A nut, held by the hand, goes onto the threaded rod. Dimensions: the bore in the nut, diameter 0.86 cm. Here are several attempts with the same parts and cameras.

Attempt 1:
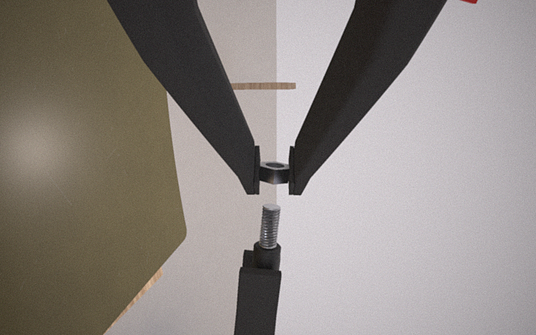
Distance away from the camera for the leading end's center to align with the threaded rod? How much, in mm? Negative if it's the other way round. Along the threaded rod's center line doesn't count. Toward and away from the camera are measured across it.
-11.2

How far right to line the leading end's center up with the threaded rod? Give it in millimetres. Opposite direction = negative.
0.5

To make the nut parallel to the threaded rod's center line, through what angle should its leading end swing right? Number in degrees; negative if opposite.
0

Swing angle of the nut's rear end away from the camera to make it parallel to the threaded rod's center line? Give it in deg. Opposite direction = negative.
5
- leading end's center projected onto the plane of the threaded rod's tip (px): (271, 198)

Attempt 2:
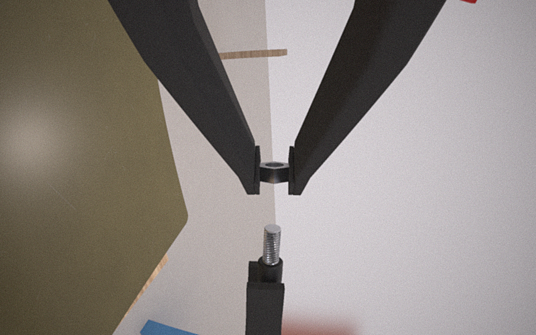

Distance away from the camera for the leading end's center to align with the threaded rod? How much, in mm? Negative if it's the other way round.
-8.2

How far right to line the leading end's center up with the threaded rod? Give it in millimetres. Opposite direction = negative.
0.7

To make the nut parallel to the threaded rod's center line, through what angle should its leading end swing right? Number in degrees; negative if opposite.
-3

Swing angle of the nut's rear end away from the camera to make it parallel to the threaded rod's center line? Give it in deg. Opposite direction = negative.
-4
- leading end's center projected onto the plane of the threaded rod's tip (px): (271, 219)

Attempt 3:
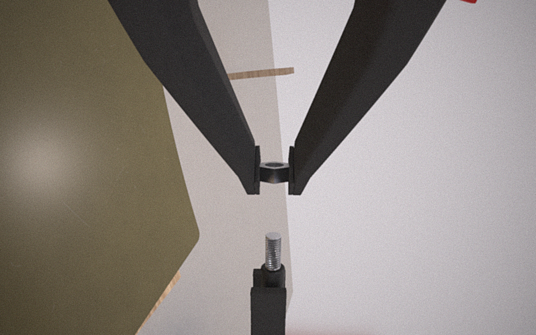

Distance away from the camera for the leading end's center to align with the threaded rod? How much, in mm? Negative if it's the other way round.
0.0

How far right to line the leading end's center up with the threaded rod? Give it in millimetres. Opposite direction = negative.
0.0

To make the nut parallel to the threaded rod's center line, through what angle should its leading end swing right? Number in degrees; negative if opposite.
0

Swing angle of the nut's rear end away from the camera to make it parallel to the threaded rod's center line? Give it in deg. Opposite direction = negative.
0
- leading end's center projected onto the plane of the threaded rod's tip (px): (273, 235)

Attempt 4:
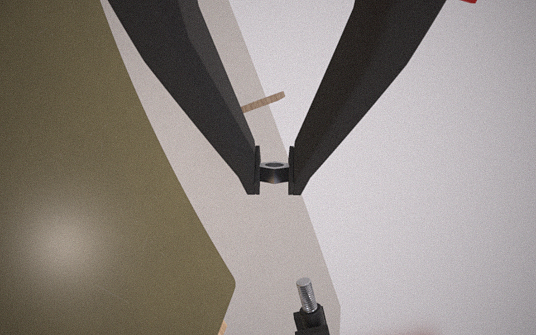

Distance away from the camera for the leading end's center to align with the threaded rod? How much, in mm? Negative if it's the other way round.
1.0

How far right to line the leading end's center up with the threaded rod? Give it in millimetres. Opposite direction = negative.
1.2

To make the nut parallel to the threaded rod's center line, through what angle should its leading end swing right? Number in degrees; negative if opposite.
15

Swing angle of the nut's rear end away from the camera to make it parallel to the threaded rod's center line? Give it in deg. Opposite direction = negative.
6
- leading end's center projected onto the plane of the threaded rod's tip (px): (301, 282)

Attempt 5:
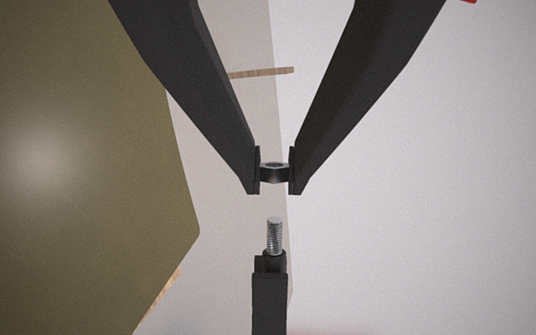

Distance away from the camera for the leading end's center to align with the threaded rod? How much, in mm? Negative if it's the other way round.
3.1

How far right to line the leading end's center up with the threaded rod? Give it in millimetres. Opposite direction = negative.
0.6

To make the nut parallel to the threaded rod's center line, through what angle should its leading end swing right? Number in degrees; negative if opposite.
0

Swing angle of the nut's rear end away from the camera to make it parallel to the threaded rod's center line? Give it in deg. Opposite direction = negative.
0
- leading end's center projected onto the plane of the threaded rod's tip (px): (273, 221)

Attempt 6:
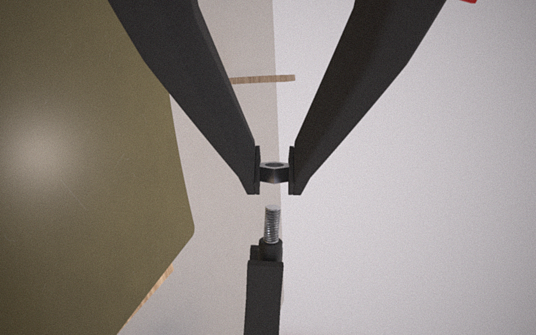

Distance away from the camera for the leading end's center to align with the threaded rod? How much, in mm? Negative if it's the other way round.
7.0

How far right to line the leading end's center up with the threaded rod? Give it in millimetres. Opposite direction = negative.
0.3

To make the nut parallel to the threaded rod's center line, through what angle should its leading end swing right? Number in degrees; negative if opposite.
-3

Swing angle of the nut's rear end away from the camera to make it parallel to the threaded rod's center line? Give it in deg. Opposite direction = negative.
2
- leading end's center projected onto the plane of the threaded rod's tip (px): (272, 212)

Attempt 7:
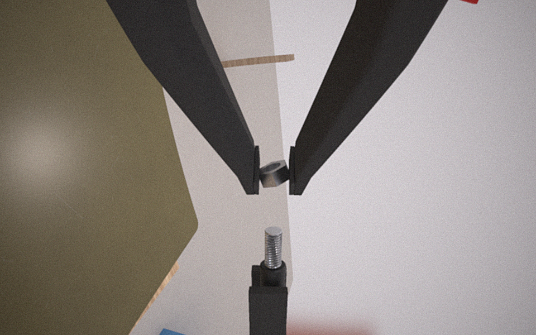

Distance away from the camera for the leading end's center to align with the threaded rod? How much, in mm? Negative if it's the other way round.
-11.1

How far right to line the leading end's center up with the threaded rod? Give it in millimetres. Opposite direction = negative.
-1.2

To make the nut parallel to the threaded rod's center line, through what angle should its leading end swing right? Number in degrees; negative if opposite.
-21

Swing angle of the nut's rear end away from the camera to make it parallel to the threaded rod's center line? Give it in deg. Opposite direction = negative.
4
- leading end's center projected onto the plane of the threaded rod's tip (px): (276, 219)

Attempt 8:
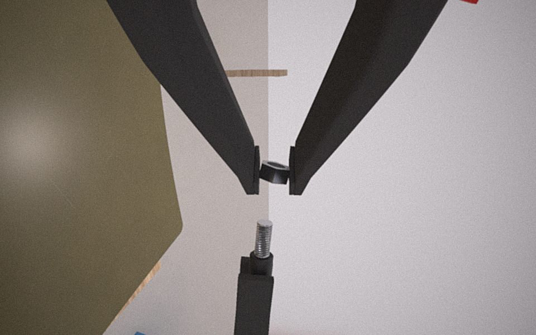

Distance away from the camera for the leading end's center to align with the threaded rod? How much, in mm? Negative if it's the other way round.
3.3

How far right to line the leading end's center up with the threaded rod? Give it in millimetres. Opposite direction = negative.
-1.4

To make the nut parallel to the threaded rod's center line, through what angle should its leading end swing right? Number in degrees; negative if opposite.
9

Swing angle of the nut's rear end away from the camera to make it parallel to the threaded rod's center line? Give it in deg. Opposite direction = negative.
-1
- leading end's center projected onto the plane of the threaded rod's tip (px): (267, 225)
